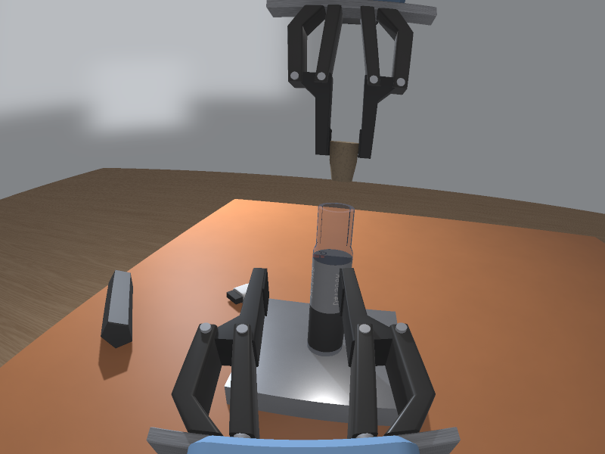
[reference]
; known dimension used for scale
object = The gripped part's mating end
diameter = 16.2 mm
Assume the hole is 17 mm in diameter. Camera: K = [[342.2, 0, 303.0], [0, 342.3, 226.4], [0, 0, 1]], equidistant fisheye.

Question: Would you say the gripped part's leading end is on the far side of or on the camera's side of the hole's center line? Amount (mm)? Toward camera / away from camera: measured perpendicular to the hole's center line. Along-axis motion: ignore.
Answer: Hard to tell from this view: somewhere between 2 mm to the far side and 12 mm to the far side. I'd look again from closer, or from another side.

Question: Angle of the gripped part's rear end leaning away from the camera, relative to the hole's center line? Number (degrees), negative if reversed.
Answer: 2
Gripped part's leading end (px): (341, 180)
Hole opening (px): (336, 207)
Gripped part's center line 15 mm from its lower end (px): (343, 155)
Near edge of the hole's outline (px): (336, 211)
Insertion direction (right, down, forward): [-0.04, 0.95, 0.32]
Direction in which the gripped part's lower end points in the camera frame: [-0.05, 0.96, 0.29]
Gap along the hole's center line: 16 mm
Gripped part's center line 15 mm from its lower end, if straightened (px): (343, 155)
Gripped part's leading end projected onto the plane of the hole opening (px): (339, 205)
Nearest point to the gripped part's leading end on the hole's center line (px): (338, 181)
